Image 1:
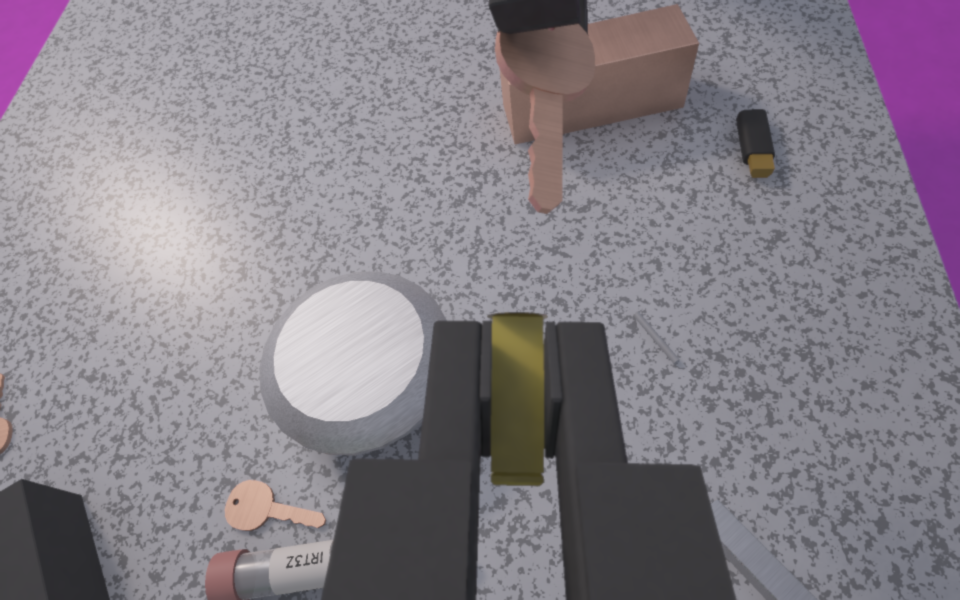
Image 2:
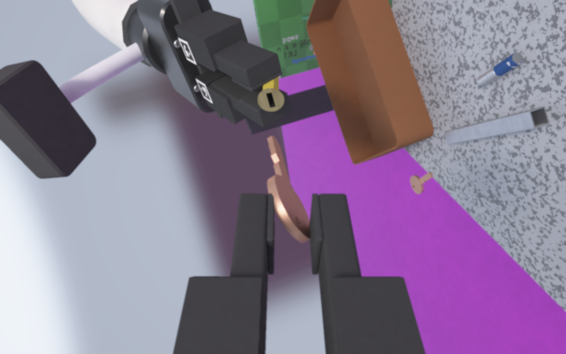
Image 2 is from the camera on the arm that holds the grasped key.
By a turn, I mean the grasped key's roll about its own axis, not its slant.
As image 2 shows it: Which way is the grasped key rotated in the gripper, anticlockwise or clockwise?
anticlockwise
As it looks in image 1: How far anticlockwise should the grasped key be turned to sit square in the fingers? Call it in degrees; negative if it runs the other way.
32
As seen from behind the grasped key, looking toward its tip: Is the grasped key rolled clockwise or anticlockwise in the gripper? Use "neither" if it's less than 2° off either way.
anticlockwise
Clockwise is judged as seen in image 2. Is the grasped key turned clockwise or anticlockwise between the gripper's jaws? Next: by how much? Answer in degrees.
32° anticlockwise
